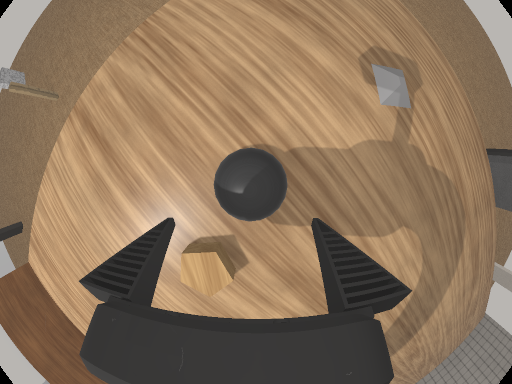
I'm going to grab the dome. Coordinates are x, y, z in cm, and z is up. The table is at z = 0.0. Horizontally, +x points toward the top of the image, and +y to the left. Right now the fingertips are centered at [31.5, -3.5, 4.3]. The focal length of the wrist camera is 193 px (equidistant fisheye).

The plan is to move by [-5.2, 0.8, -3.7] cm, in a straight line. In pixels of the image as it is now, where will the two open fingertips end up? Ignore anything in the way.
[189, 263] and [285, 265]

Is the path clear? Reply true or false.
false
